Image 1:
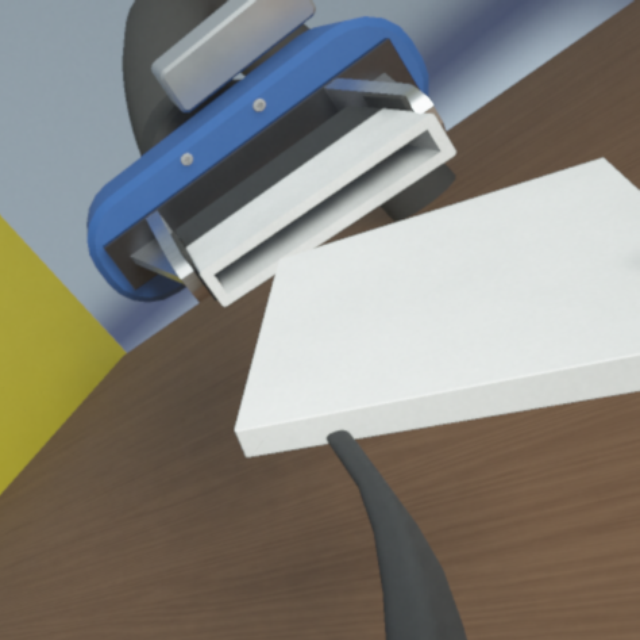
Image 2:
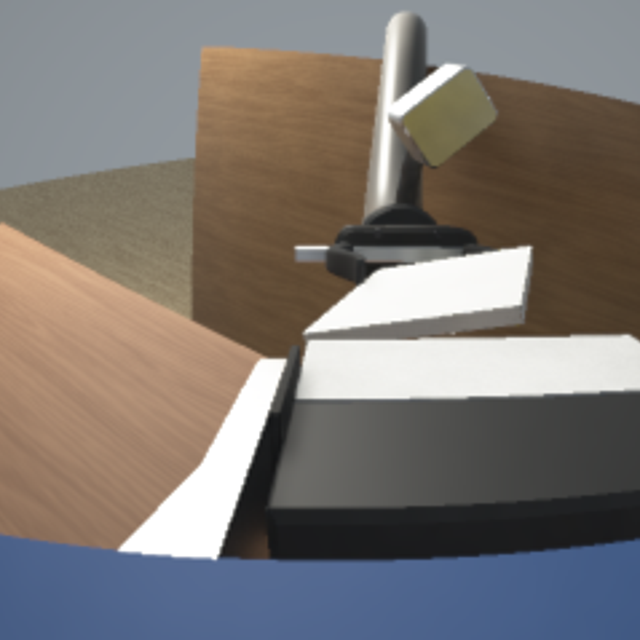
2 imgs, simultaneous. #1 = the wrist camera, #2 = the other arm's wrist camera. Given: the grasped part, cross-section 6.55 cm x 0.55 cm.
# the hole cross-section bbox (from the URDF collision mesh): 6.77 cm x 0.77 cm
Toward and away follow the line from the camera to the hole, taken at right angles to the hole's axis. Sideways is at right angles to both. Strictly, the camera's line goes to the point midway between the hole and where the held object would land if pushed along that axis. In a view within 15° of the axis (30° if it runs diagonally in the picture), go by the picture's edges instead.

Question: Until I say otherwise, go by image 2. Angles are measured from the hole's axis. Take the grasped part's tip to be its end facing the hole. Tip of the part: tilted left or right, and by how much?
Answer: Left by 19°
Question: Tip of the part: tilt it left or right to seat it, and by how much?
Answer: Right by 19°
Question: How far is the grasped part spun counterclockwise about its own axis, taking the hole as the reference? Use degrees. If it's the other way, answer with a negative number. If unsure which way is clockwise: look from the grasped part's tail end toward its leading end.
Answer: -12
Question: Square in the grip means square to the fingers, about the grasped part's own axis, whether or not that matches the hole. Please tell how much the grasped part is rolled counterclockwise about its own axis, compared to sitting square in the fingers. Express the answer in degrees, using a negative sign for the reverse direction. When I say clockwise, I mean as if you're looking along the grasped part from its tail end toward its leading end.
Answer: -14
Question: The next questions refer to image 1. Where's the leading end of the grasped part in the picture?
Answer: x=427, y=224
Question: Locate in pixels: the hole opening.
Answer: x=321, y=216
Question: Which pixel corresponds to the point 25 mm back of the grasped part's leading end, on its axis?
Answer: x=435, y=262
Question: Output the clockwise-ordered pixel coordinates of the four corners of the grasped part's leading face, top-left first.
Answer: x=279, y=259, x=603, y=157, x=608, y=182, x=286, y=278
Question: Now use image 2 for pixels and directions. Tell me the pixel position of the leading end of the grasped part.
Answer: x=407, y=329
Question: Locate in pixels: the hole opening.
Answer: x=477, y=368
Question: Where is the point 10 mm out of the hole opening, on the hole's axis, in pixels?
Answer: x=468, y=354
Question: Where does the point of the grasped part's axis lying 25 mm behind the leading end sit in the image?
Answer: x=425, y=304
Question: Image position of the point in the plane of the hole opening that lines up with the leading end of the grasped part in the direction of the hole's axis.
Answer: x=424, y=379
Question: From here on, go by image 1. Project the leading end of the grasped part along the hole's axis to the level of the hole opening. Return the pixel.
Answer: x=363, y=197
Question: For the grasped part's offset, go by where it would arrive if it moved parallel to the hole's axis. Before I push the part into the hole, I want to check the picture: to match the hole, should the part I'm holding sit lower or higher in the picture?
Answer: lower
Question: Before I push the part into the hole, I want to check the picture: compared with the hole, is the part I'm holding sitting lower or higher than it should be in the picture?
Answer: higher
